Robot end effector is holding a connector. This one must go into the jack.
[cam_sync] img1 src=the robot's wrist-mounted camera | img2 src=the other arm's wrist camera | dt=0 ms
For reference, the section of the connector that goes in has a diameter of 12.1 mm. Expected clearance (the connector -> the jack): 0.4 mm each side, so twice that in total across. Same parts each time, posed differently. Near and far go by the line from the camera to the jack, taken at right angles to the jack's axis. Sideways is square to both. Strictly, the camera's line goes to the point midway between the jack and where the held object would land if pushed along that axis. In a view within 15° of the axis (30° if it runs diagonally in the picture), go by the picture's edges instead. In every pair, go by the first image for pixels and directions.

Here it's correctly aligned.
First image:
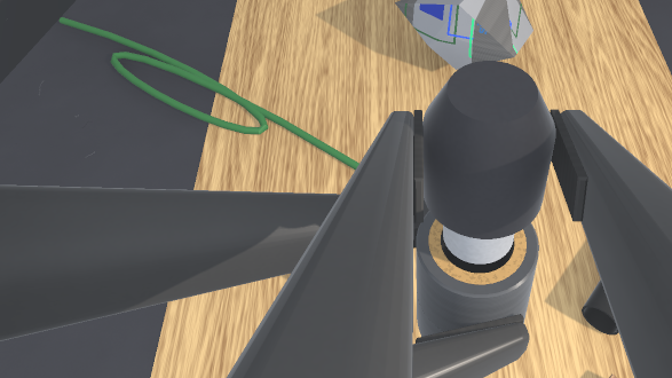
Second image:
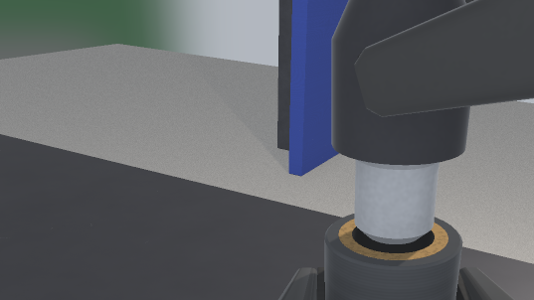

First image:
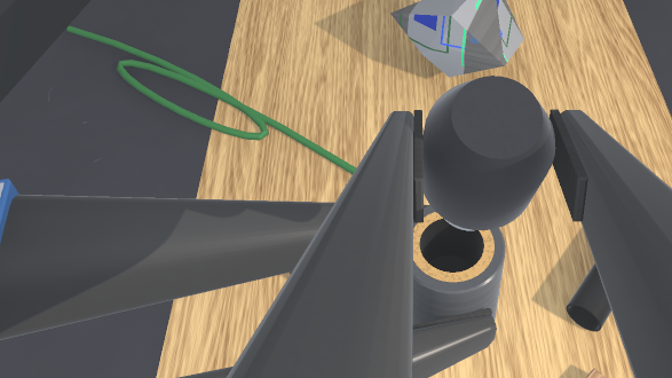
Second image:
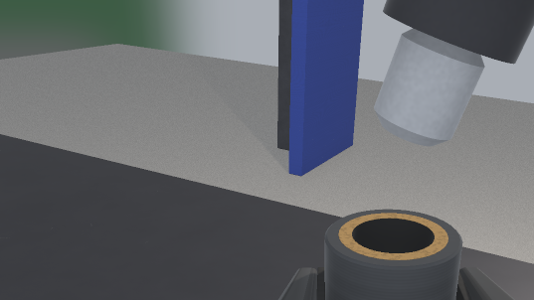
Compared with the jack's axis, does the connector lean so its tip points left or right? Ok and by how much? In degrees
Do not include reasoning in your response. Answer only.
5° left
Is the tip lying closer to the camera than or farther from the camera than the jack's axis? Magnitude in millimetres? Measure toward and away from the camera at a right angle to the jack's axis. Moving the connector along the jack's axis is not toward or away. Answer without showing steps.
0.9 mm closer
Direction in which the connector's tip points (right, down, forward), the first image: [-0.05, 0.47, 0.88]

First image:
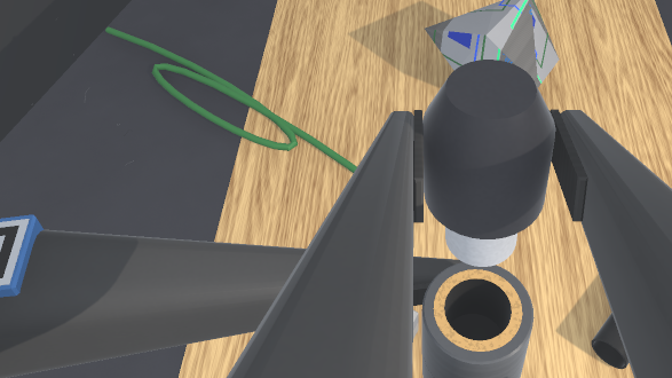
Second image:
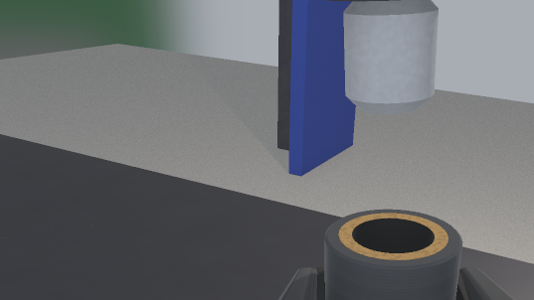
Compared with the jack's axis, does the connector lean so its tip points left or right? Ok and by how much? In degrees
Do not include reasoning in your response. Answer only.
1° right
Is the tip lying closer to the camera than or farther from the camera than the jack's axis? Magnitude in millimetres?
1.3 mm farther
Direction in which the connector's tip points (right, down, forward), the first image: [0.02, 0.75, 0.66]

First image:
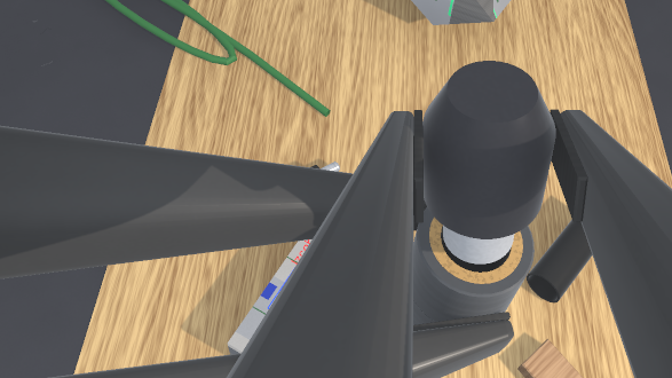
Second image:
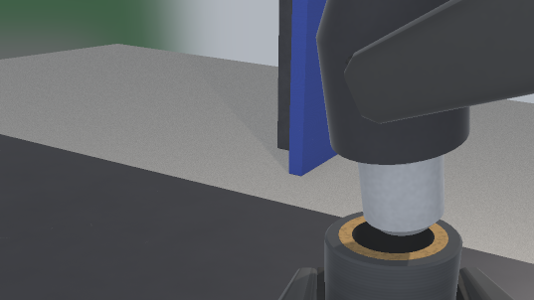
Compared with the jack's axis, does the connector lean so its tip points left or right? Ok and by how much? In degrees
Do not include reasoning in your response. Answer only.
10° right
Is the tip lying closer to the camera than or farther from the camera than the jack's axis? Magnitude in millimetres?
1.7 mm closer
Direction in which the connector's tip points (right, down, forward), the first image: [0.00, 0.73, 0.69]
